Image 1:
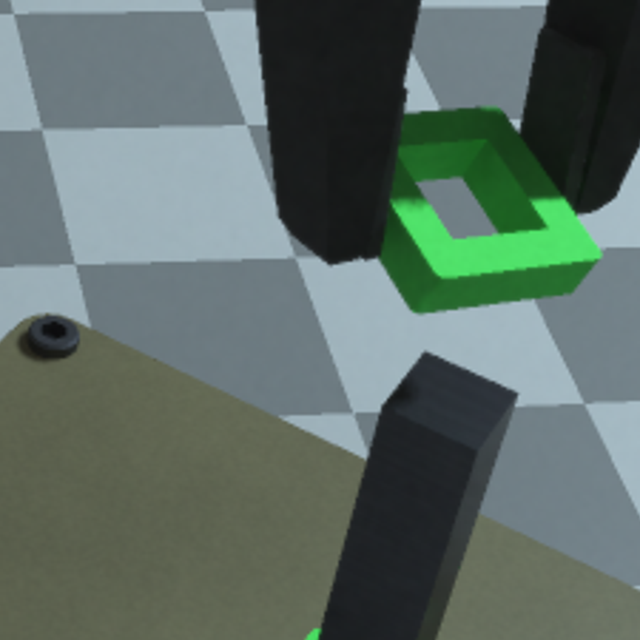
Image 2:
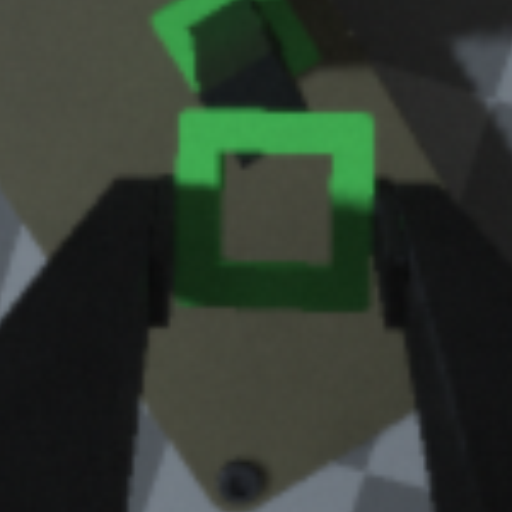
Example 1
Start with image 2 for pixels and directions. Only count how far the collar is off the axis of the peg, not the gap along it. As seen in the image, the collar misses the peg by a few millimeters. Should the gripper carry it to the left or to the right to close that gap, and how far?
To the left, 1 mm
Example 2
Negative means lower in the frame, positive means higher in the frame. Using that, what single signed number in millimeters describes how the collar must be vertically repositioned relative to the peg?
+5 mm
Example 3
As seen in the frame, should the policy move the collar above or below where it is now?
Above
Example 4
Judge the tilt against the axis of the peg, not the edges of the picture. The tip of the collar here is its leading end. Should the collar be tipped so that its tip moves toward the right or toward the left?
Its tip should move toward the left.
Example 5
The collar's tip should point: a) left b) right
a
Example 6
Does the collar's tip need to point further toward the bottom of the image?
No
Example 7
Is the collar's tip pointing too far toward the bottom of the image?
Yes
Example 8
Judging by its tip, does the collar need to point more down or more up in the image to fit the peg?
up
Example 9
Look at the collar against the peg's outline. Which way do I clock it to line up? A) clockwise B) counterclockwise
B
